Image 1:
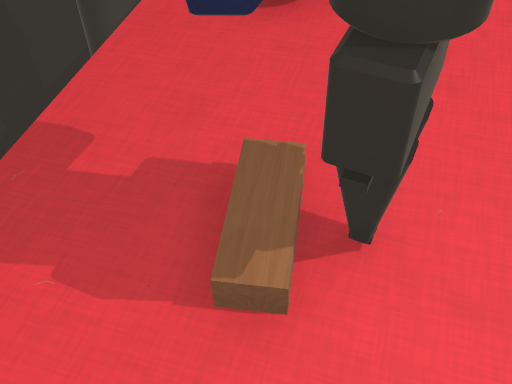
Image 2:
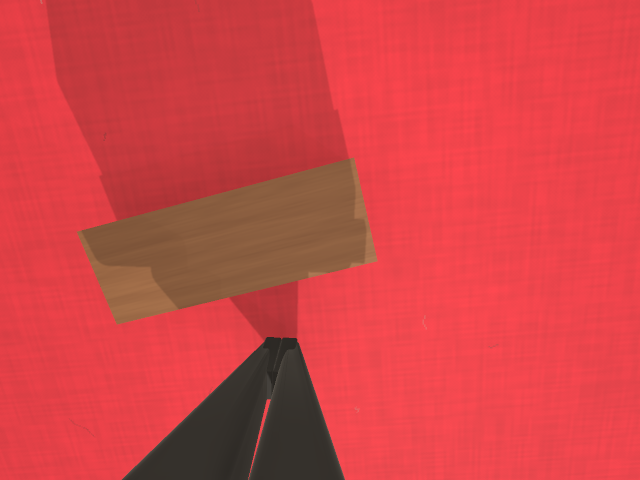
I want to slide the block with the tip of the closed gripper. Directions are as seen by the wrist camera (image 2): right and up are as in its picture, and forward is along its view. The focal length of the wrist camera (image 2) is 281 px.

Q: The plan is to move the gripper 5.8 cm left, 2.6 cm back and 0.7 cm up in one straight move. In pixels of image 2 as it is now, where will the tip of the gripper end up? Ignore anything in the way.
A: (138, 357)

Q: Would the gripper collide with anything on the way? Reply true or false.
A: false
